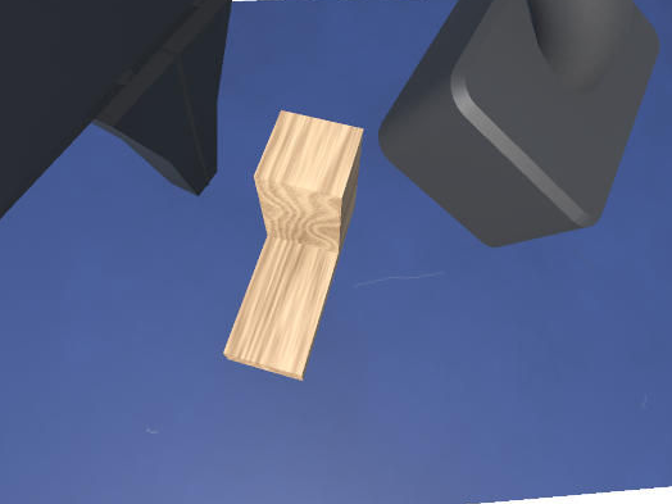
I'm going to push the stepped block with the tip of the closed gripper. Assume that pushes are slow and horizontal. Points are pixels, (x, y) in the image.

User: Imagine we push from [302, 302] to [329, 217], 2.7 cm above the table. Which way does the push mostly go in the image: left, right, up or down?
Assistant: up

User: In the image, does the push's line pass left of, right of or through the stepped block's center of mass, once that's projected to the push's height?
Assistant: Right of it

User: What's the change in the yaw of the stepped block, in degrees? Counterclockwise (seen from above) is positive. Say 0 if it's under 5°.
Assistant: 10
